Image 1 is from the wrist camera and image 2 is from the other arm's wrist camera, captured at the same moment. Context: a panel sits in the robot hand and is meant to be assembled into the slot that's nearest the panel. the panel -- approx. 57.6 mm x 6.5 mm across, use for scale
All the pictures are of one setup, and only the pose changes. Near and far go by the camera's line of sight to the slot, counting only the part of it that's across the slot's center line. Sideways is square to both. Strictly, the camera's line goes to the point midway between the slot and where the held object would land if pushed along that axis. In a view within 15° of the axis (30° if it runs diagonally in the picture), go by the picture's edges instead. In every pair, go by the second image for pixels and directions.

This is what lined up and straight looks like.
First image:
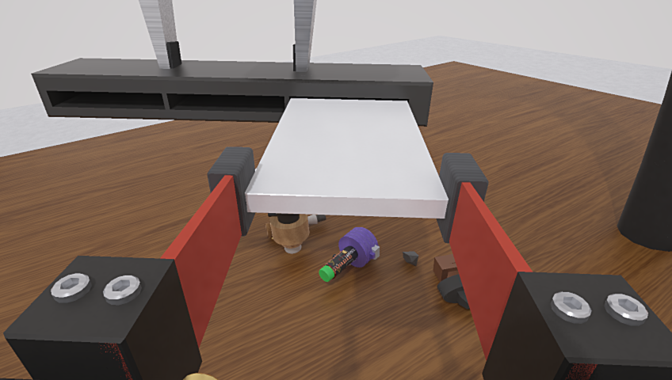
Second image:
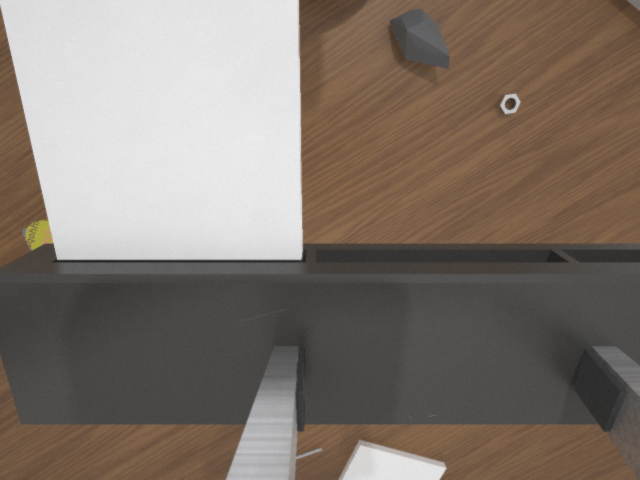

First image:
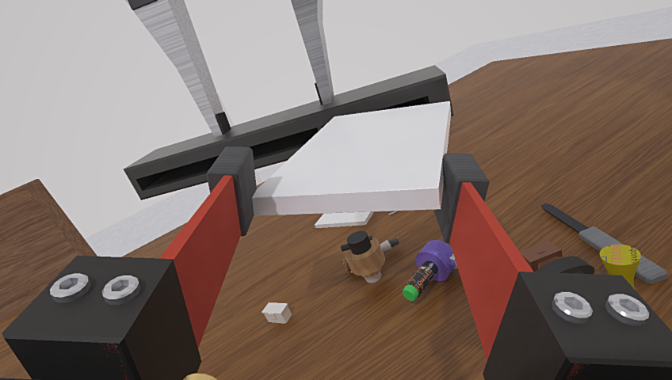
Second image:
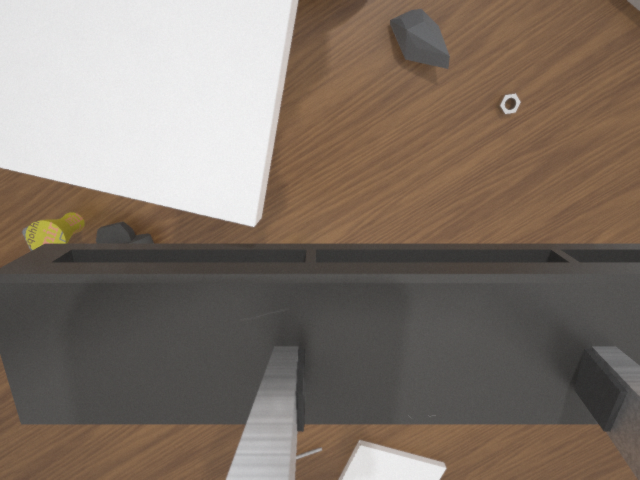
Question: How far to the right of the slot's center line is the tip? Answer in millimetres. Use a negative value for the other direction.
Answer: -9.3
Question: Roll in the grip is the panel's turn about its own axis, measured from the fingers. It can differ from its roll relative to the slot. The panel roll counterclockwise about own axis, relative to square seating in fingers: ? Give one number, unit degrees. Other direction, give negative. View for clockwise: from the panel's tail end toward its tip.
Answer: +13
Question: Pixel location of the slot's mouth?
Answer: (183, 255)
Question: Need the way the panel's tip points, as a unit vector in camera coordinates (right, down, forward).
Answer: [-0.21, 0.92, 0.34]
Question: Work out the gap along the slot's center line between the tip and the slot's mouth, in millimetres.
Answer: 16.2

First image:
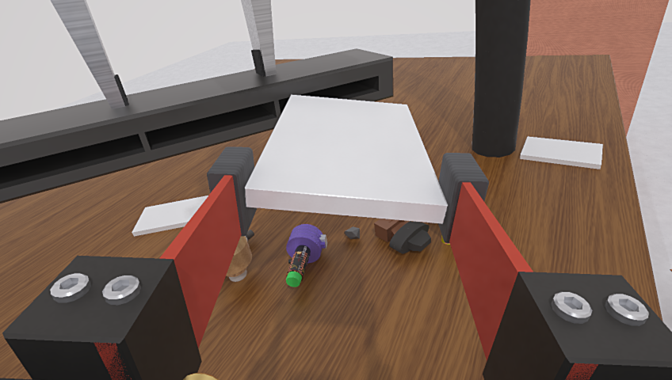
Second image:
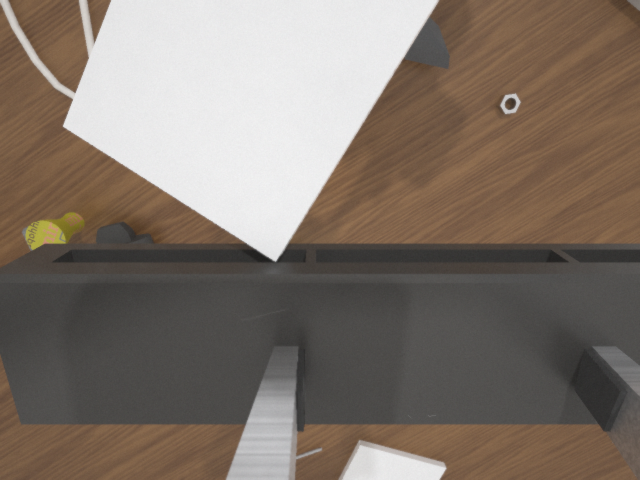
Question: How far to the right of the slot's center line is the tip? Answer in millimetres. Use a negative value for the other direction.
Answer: -0.1
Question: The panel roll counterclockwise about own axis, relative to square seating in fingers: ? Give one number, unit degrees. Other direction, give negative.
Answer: -4
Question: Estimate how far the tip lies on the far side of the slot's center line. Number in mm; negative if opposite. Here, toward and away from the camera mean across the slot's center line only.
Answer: +2.7
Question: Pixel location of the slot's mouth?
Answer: (183, 255)
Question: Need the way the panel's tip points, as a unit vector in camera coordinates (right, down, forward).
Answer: [-0.52, 0.80, 0.29]
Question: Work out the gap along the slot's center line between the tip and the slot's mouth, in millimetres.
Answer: 15.1

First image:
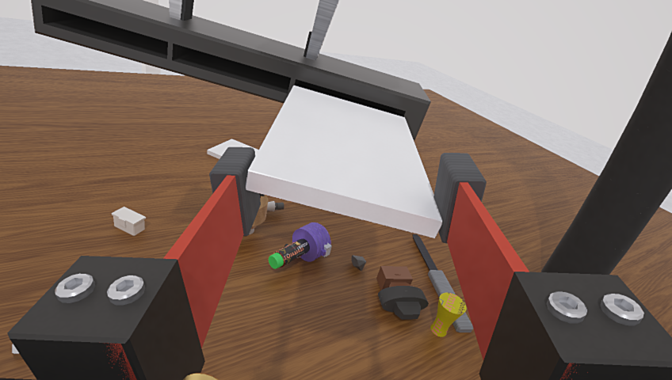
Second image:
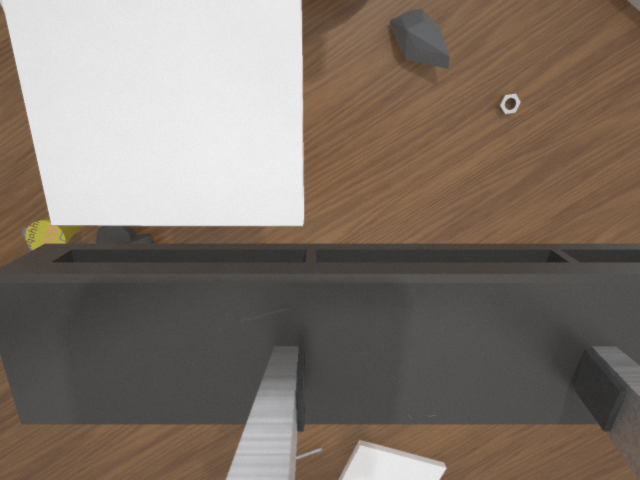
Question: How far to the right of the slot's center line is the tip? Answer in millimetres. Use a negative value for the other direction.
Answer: +0.5
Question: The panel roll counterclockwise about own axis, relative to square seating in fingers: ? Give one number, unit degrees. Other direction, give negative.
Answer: -15
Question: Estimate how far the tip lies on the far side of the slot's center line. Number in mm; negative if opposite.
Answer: -0.2
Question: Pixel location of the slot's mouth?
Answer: (183, 255)
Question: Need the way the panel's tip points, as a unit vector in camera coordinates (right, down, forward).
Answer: [0.00, 0.94, 0.33]
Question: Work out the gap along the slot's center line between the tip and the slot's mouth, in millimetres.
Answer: 8.6

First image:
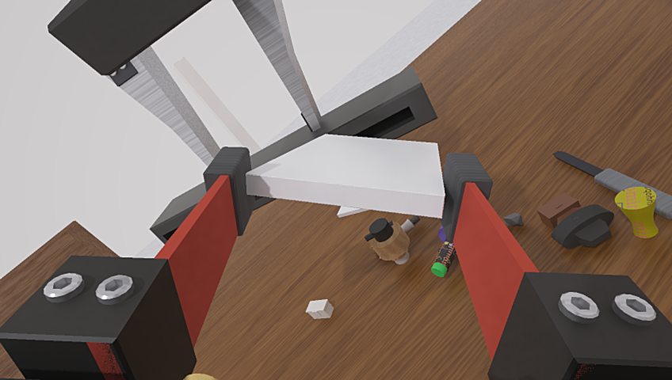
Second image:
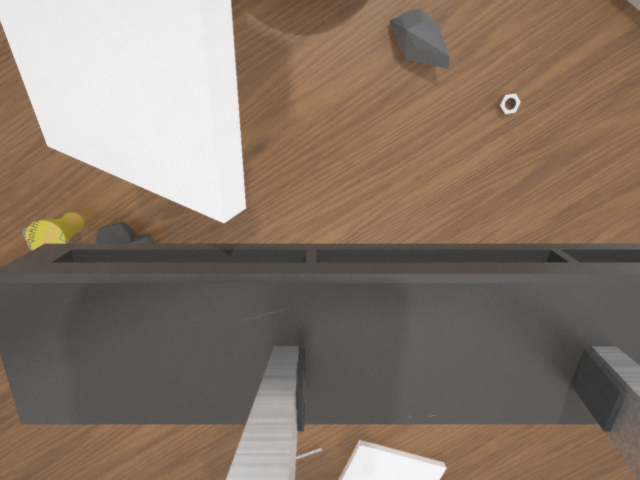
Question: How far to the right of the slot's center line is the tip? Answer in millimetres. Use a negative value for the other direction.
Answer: -7.8
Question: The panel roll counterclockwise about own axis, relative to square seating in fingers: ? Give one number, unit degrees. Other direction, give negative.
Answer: -1
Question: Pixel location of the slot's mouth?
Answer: (183, 255)
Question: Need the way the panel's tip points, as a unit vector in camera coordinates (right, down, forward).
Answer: [-0.05, 0.79, 0.61]
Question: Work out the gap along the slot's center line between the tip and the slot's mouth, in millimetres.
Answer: 19.8

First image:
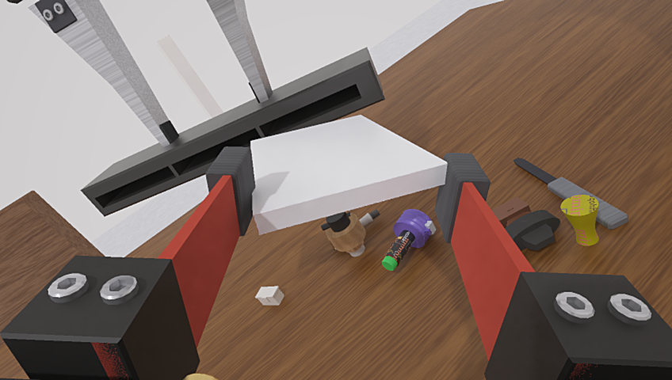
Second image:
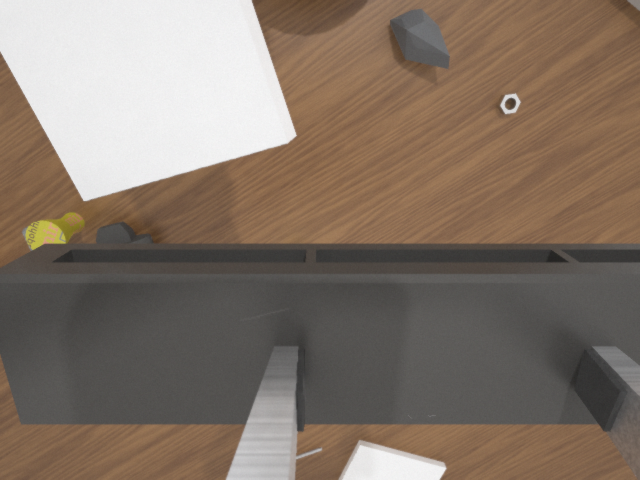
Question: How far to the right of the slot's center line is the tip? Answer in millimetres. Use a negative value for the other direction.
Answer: +2.1
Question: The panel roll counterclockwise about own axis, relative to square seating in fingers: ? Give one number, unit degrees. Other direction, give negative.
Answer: +12
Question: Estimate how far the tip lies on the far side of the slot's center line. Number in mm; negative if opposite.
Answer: +4.2
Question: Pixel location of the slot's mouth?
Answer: (183, 255)
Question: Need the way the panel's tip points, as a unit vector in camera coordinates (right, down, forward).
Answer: [0.30, 0.88, 0.37]
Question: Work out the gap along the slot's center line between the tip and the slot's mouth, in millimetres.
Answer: 19.8
